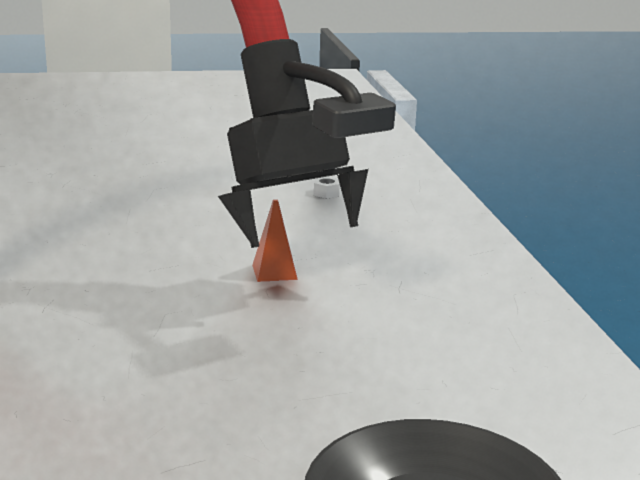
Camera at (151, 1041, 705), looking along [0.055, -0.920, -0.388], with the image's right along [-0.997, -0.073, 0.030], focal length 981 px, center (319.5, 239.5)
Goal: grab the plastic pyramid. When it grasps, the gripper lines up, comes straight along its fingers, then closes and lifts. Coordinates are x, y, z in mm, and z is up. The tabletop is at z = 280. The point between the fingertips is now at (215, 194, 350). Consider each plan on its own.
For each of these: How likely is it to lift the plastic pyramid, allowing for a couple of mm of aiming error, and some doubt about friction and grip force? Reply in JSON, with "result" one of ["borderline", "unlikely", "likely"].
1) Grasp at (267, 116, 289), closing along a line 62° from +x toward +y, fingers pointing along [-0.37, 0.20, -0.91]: {"result": "unlikely"}
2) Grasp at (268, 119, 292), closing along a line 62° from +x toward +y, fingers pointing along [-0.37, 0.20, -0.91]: {"result": "unlikely"}
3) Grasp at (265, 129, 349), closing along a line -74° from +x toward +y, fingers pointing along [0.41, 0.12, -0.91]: {"result": "unlikely"}
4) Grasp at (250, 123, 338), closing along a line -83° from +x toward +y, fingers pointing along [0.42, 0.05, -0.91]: {"result": "likely"}
